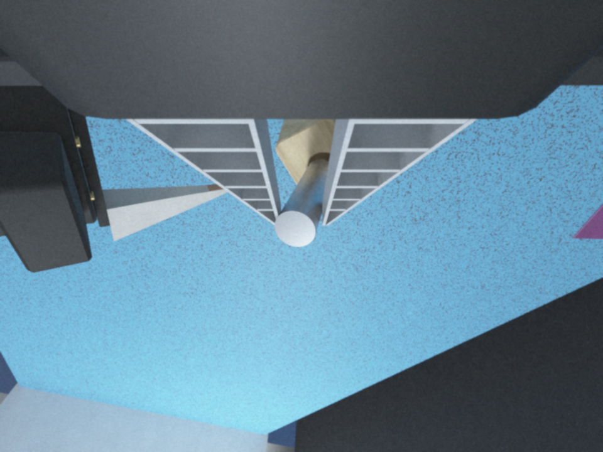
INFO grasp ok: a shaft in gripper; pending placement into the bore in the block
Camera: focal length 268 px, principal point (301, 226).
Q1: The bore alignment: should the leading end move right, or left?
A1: right

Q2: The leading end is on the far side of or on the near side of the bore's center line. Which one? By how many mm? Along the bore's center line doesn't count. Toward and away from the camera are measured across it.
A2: far side, 1.9 mm

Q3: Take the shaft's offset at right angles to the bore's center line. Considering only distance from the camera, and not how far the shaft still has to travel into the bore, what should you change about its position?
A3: Move it closer to the camera

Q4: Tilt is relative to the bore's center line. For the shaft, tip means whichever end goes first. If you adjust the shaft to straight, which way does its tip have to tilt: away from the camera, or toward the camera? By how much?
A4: Toward the camera, 9.2 degrees

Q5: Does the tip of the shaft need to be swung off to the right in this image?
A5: No.
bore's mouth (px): (322, 167)
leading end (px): (320, 172)
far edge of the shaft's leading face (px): (320, 185)
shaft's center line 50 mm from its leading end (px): (306, 203)
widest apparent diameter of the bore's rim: 30 px
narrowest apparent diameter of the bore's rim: 27 px
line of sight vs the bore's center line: 28.6 deg
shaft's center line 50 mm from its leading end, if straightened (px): (320, 215)
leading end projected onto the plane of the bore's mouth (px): (320, 169)
